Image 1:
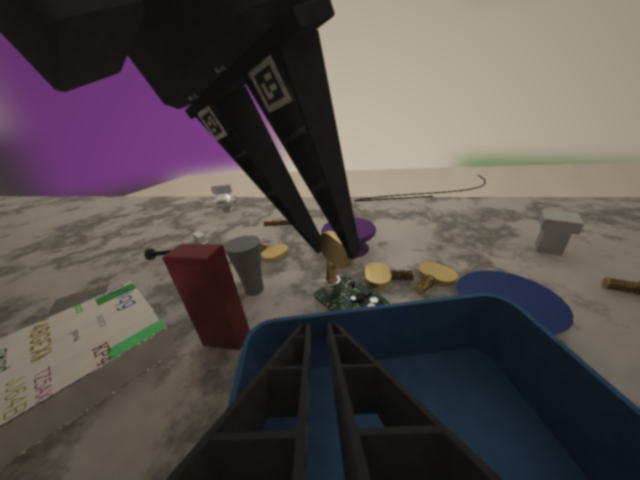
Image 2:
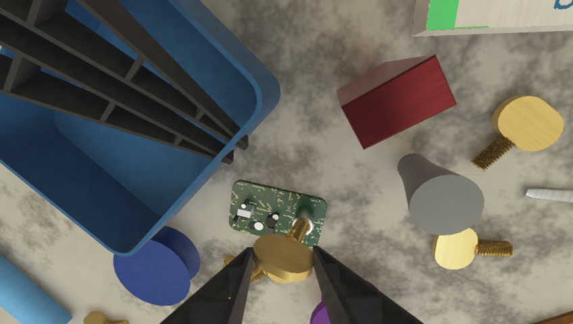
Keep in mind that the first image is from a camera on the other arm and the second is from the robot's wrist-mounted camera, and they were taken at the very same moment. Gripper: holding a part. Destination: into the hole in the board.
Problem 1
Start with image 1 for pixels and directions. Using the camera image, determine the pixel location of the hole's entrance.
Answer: [332, 279]
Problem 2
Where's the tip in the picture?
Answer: [330, 279]
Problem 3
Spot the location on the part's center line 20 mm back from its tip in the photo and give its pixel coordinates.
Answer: [333, 261]
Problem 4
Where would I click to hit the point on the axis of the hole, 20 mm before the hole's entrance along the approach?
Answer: [330, 259]
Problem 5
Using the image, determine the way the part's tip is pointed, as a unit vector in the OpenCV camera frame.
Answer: [-0.09, 0.80, 0.59]
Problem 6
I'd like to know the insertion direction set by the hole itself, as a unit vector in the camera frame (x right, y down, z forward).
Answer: [0.08, 0.88, 0.47]
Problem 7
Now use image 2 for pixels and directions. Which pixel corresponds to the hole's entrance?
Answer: [302, 226]
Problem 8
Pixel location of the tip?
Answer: [302, 224]
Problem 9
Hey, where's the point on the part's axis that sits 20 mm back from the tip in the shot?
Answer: [291, 242]
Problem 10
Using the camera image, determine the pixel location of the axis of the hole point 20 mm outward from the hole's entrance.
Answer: [299, 245]
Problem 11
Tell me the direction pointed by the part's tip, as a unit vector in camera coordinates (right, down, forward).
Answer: [0.38, -0.31, 0.87]
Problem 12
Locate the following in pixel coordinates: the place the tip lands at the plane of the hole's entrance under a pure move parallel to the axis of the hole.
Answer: [302, 223]
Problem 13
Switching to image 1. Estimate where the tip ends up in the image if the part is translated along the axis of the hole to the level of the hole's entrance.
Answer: [330, 280]
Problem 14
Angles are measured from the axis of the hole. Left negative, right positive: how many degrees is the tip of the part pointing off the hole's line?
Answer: -10°
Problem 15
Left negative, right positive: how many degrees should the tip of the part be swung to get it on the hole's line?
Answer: 10°
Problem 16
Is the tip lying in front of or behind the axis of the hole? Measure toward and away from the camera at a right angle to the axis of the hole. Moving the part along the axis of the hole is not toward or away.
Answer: in front
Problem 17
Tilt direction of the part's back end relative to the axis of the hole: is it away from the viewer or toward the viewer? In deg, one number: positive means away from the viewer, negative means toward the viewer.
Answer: -9
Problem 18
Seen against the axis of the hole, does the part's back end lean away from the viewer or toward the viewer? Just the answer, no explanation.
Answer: toward
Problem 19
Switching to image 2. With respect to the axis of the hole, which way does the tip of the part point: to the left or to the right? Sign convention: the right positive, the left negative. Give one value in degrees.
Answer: 13
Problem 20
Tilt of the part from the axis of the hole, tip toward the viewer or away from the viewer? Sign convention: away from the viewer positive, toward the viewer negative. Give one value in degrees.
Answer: -2
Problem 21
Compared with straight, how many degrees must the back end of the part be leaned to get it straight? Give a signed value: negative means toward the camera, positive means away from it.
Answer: -2°
